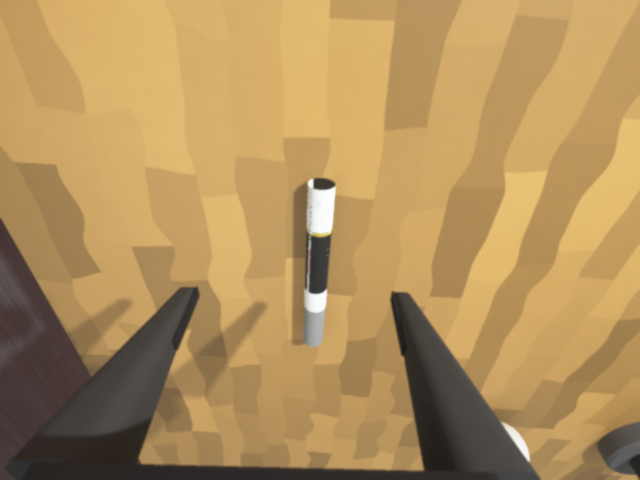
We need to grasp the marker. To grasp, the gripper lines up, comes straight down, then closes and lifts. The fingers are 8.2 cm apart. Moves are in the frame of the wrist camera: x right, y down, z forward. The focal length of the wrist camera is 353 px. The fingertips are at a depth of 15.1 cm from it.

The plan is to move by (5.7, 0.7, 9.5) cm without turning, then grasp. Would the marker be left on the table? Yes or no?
Yes

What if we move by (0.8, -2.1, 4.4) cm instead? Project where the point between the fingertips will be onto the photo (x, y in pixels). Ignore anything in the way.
(315, 243)

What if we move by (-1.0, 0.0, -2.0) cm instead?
(263, 301)

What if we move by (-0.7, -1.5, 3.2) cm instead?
(285, 255)

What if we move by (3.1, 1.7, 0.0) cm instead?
(366, 332)

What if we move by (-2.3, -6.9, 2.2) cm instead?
(251, 145)

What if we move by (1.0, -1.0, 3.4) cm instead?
(318, 263)

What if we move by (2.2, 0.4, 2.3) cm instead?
(344, 293)

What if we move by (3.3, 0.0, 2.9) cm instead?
(364, 284)
